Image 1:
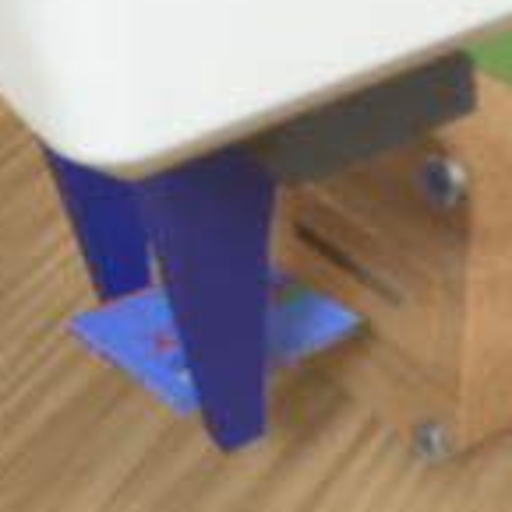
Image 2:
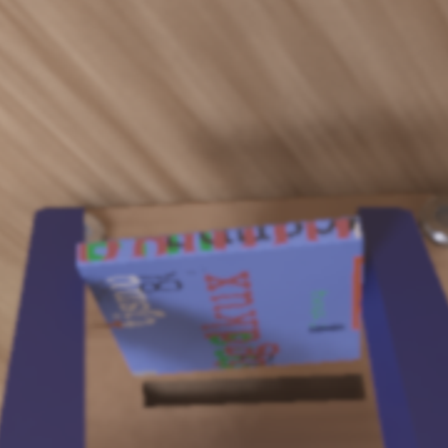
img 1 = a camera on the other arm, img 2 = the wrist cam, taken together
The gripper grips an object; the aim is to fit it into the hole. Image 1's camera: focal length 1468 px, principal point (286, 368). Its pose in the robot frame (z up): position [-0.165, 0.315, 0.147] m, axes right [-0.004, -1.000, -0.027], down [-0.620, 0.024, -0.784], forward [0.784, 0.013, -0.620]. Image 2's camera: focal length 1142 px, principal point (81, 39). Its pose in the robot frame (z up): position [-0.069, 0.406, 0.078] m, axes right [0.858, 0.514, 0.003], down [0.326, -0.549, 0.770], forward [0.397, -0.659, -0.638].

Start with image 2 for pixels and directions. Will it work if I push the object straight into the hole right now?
No. Swing the object's back end 5.2 degrees right and 7.2 degrees away from the camera, pivoting on its leading end. Move the object 1 mm right. Then slide it straight in.
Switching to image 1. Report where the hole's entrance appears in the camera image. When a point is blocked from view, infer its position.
(344, 263)
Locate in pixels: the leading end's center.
(301, 288)
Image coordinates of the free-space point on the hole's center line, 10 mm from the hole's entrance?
(289, 287)
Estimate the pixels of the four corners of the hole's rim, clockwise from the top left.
(293, 218), (400, 293), (399, 311), (294, 235)
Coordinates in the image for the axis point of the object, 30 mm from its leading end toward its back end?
(132, 360)
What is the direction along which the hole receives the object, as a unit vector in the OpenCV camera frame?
[0.81, -0.38, 0.45]
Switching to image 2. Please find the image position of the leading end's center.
(244, 358)
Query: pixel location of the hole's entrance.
(252, 390)
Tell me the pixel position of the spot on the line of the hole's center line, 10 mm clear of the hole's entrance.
(255, 353)
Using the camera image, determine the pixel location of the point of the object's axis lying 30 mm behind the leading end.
(218, 250)
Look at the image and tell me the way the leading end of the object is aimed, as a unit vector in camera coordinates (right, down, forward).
[0.19, 0.54, 0.82]
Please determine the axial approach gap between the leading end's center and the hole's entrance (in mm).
9 mm
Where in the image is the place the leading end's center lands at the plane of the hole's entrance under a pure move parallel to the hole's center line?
(242, 390)
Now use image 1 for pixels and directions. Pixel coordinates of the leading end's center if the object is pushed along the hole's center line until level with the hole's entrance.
(350, 267)
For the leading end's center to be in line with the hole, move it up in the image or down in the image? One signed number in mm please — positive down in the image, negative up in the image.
-1
